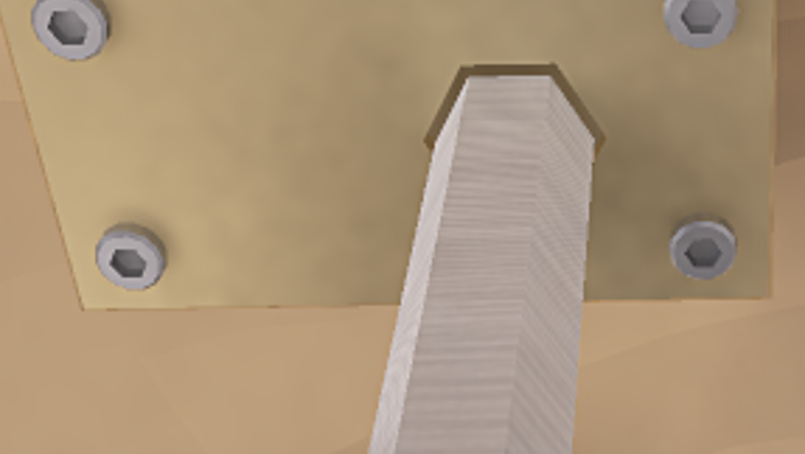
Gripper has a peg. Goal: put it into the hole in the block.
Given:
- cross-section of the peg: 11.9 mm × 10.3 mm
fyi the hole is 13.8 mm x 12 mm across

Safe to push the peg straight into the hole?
Yes. It's lined up and straight, so slide it straight in.
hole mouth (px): (515, 139)
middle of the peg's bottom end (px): (514, 140)
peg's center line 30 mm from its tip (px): (482, 367)
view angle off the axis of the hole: 27°
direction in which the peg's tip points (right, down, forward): [-0.01, -0.65, 0.76]

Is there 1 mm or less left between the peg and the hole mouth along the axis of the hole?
yes
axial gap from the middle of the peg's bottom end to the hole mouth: 0.2 mm
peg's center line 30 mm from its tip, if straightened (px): (482, 367)
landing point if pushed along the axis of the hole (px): (515, 139)
